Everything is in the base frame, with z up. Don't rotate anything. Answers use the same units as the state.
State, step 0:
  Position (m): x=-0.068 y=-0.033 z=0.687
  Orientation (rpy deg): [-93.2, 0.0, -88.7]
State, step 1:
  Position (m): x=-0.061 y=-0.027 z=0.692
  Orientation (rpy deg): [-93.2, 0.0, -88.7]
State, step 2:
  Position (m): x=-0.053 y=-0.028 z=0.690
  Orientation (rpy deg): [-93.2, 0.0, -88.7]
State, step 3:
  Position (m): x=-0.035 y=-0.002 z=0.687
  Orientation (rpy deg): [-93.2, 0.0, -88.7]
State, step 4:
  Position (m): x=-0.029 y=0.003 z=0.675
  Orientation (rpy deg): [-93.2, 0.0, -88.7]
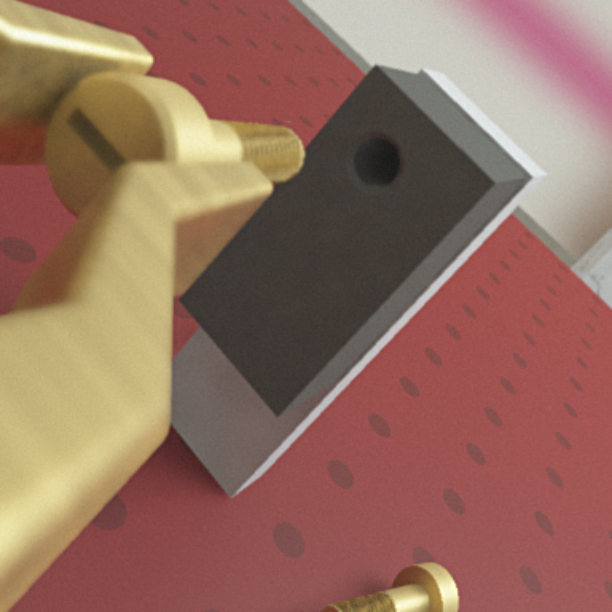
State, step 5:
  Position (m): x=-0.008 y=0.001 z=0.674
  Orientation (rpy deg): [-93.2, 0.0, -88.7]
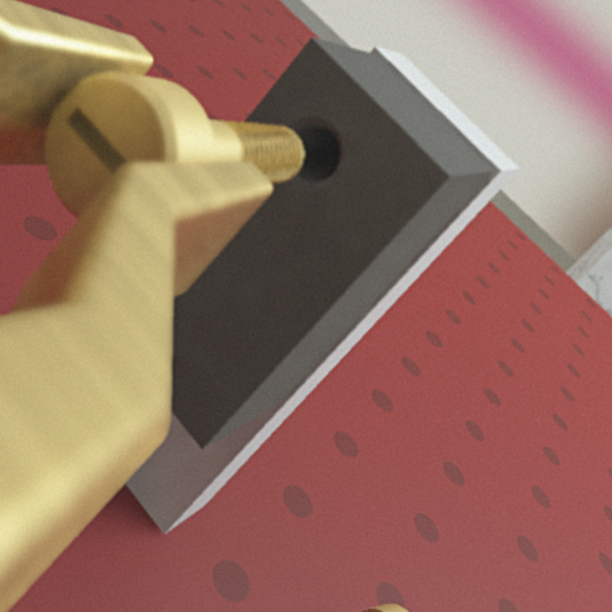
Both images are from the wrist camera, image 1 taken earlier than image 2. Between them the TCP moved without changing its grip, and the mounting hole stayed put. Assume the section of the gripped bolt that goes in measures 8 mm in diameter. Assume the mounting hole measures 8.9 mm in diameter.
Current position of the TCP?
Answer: x=-0.008 y=0.001 z=0.674
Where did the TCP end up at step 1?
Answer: x=-0.061 y=-0.027 z=0.692
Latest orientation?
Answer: [-93.2, 0.0, -88.7]
